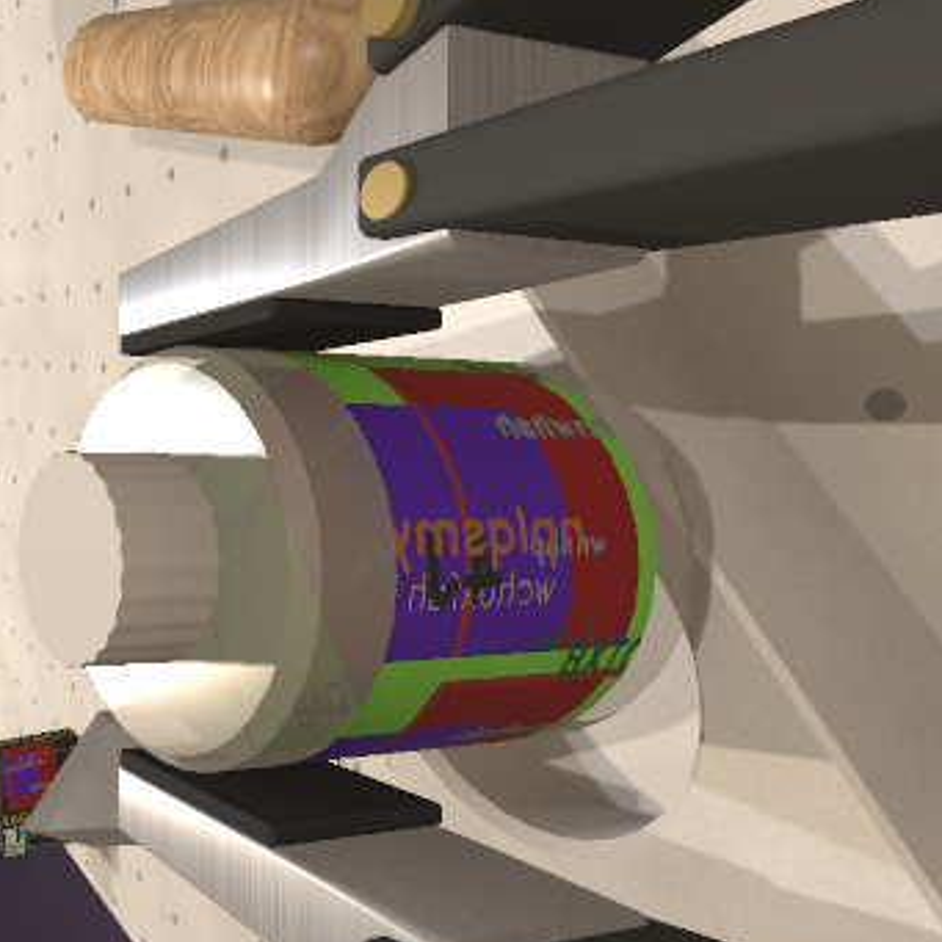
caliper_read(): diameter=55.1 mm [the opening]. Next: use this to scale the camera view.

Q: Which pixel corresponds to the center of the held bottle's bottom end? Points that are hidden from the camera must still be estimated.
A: [499, 547]
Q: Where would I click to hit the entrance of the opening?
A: [500, 651]
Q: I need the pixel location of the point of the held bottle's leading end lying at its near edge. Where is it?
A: [680, 507]
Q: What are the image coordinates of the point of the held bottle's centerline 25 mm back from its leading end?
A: [354, 550]
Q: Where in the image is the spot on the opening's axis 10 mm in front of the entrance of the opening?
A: [442, 662]
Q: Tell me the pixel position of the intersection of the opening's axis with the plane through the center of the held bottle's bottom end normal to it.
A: [460, 658]
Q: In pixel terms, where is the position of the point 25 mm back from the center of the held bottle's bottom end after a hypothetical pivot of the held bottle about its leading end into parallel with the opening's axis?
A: [338, 574]
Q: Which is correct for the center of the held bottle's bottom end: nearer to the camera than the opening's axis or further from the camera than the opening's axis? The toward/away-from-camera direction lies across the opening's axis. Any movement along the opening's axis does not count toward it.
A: Nearer
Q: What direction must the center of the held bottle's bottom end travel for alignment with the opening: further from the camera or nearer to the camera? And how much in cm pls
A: Further, 1.4 cm
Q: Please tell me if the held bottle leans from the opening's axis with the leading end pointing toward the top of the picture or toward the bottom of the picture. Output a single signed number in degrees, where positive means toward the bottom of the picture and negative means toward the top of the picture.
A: 5
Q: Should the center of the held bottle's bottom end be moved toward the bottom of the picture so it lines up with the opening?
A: Yes
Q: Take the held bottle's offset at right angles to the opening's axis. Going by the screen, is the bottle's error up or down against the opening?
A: The error is up on the screen.
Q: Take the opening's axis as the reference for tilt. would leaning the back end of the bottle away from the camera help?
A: yes
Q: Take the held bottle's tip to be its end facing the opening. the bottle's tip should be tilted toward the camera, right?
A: yes
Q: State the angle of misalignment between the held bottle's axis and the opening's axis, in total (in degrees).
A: 11 degrees
